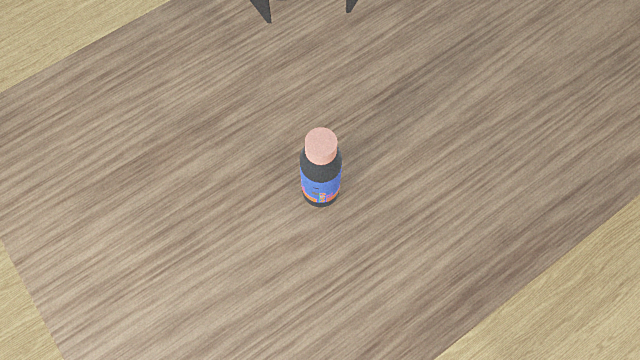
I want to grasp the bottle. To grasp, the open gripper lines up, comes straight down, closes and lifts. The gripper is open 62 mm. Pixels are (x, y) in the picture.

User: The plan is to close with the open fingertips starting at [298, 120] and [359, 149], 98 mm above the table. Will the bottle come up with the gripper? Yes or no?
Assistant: No
